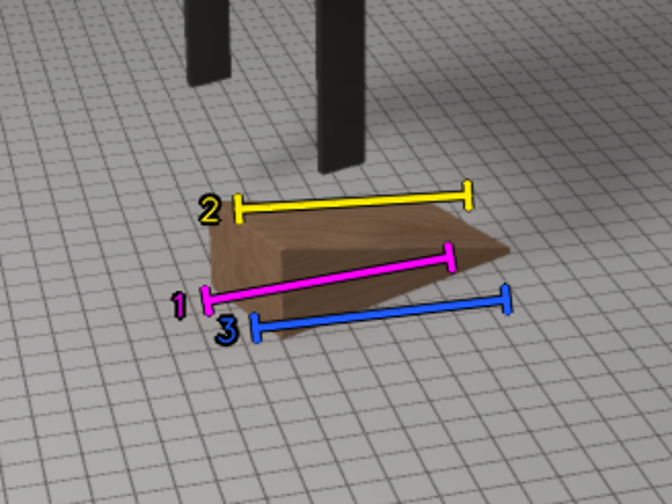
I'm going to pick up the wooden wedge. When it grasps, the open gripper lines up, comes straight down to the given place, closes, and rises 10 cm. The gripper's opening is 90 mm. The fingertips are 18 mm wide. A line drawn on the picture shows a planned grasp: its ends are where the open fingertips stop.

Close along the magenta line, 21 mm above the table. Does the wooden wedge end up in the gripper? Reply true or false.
false
